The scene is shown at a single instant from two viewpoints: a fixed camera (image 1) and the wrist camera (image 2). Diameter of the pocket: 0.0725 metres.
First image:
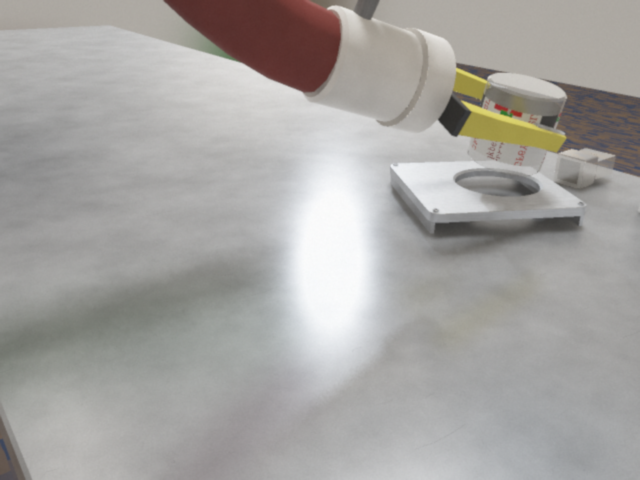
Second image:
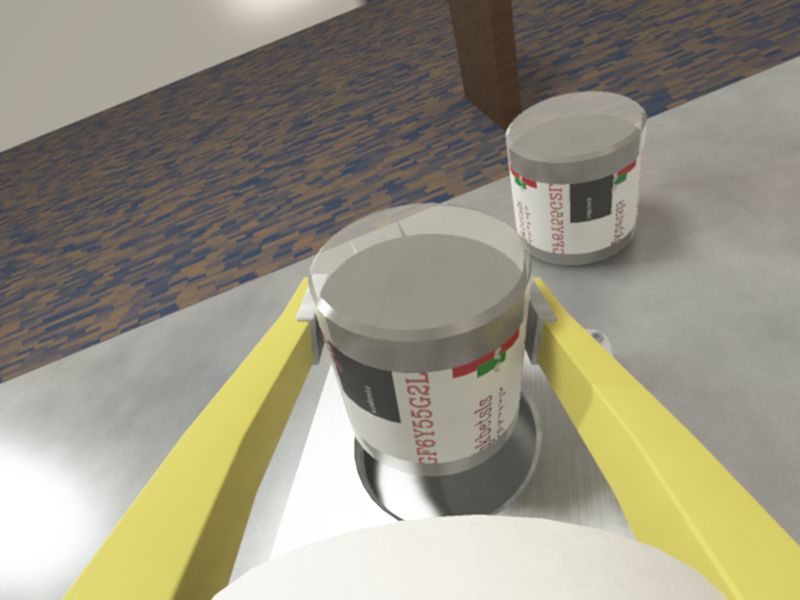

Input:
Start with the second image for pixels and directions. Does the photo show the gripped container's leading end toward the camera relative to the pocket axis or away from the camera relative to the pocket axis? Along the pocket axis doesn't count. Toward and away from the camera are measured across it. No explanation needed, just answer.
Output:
Away

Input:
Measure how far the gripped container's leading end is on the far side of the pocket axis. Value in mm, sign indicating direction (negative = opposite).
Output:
+3

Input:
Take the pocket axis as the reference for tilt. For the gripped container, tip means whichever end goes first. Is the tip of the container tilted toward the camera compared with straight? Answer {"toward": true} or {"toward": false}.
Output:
{"toward": true}

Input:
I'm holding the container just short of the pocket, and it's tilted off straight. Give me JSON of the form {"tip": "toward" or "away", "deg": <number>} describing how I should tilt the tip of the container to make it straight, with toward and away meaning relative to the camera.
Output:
{"tip": "away", "deg": 2}
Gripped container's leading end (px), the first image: [502, 160]
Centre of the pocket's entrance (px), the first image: [497, 181]
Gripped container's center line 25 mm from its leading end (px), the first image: [511, 133]
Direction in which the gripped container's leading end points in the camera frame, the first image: [-0.15, 0.84, 0.51]
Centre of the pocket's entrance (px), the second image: [442, 430]
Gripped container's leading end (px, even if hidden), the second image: [432, 399]
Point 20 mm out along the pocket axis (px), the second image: [431, 404]
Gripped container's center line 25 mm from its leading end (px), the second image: [427, 355]
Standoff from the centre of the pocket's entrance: 19 mm
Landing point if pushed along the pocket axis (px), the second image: [442, 423]
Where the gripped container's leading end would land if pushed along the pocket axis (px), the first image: [500, 181]
